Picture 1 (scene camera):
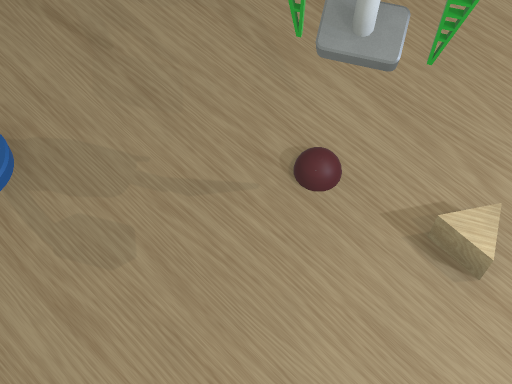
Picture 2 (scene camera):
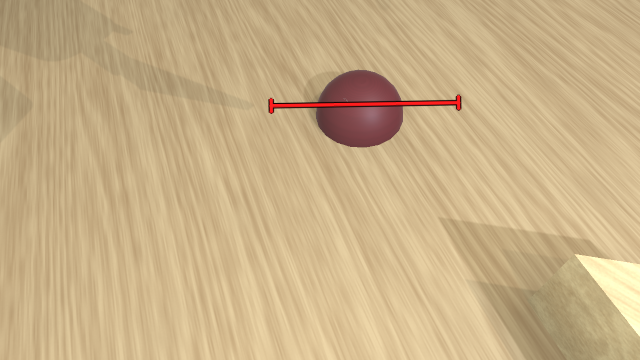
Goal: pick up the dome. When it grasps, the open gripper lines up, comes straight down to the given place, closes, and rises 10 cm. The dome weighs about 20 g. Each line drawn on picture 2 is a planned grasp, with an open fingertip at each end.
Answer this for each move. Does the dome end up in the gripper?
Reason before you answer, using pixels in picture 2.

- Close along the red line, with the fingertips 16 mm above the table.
Open fingertips: (271, 105) and (458, 102)
Way in: clear.
The fingers overlap it by 8 mm from their tips.
They meet a corner or a slope.
That's too steep for friction to hold.
Answer: No
